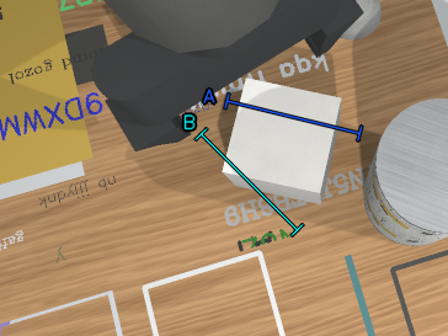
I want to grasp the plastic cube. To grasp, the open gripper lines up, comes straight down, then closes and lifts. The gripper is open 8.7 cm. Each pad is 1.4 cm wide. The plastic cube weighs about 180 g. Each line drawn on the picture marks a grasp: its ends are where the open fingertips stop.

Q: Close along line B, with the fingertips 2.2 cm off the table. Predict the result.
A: It slips out as the fingers close.
